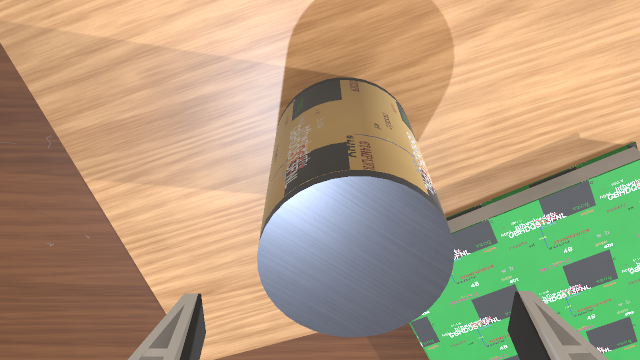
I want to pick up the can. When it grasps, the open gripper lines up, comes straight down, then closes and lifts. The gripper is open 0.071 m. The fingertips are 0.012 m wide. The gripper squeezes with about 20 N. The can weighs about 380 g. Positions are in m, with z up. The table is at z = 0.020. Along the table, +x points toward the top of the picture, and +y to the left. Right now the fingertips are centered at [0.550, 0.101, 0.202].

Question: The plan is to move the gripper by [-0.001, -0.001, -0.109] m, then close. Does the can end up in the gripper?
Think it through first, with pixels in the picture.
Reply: Open fingertips: [255, 131] and [431, 130]
Their height above the table: 0.073 m
Way in: clear.
The fingers overlap it by 0.037 m from their tips.
They meet a corner or a slope.
That's too steep for friction to hold.
Answer: No.
